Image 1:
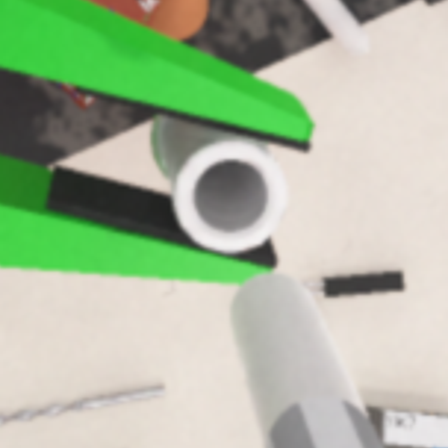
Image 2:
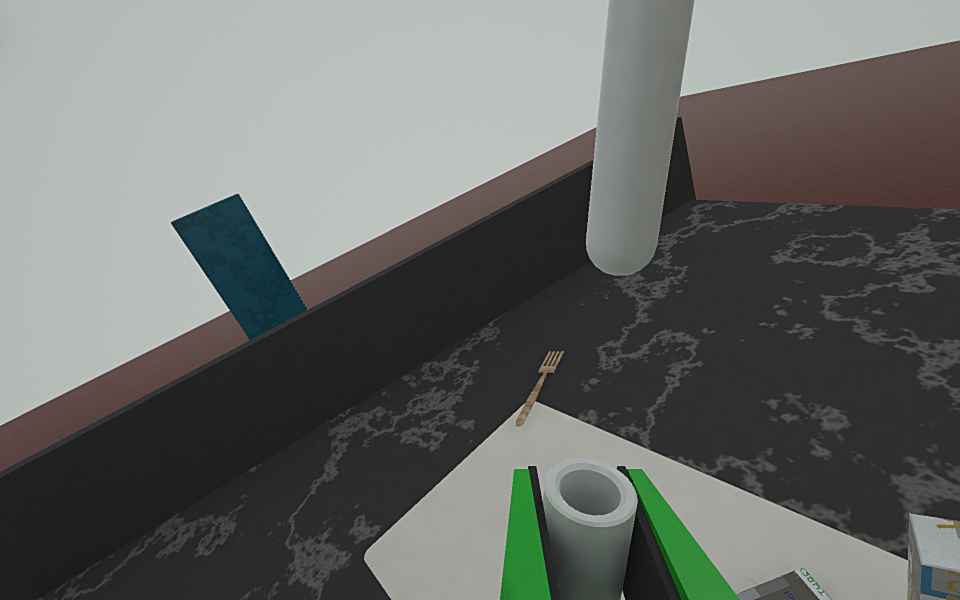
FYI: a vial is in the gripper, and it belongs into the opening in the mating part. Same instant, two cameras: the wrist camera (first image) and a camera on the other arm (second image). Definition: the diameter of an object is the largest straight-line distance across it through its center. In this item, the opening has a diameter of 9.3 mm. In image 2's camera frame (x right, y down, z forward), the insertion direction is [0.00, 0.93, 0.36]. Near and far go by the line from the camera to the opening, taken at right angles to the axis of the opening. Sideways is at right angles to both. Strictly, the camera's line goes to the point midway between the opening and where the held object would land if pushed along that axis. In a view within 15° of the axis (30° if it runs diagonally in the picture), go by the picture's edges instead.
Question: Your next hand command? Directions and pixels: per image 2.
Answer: It's lined up and straight, so guide it straight in.
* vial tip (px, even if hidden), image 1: [267, 301]
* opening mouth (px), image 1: [231, 197]
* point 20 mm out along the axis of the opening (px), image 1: [251, 251]
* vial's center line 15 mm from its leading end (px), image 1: [291, 366]
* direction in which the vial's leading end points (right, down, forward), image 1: [-0.01, -0.13, 0.99]
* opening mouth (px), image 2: [590, 487]
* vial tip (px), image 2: [616, 273]
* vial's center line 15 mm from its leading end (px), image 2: [632, 148]
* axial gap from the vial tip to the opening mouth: 35 mm
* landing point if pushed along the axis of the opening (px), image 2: [590, 488]
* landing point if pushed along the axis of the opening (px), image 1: [229, 197]
